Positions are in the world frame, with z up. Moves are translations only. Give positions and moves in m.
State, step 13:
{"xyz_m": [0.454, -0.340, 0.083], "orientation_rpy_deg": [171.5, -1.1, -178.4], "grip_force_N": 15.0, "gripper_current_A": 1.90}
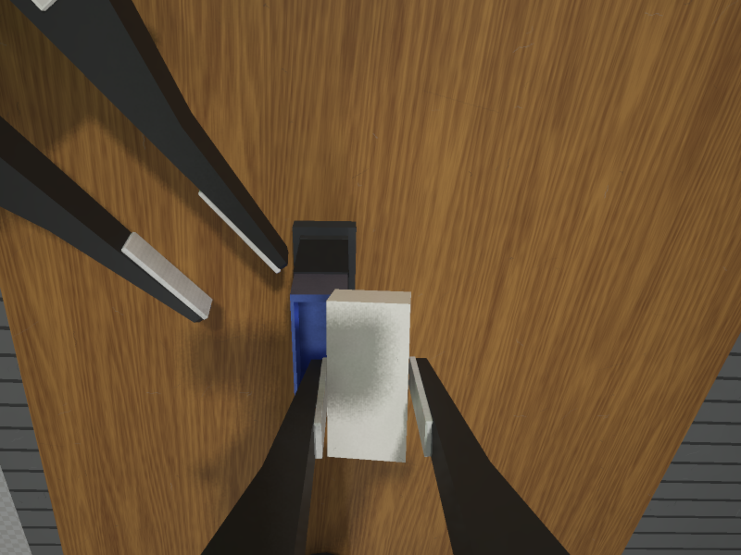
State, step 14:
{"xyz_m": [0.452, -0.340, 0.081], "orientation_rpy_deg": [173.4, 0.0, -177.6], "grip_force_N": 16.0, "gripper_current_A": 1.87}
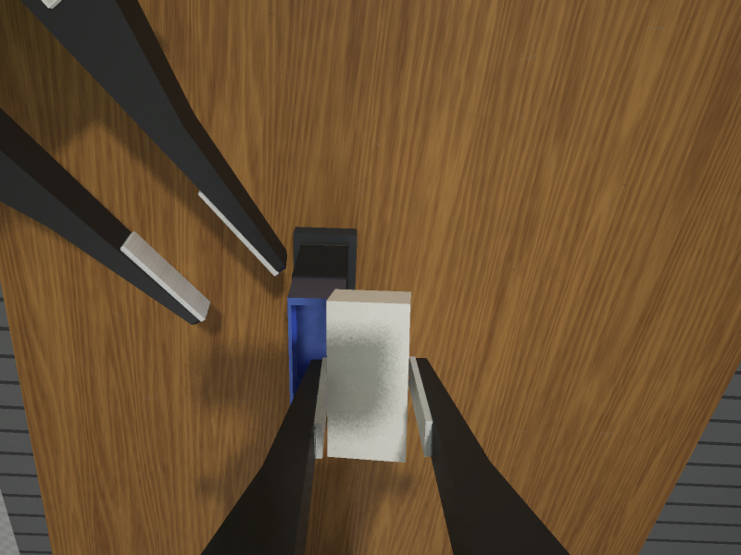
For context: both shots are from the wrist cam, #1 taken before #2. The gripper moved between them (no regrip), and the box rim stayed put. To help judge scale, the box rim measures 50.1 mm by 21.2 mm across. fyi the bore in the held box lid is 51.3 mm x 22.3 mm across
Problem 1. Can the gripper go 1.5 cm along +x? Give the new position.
[0.467, -0.340, 0.081]
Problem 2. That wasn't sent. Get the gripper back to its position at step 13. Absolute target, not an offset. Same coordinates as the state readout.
[0.454, -0.340, 0.083]
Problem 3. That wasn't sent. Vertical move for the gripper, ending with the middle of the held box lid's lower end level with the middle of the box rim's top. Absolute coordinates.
[0.452, -0.340, 0.072]
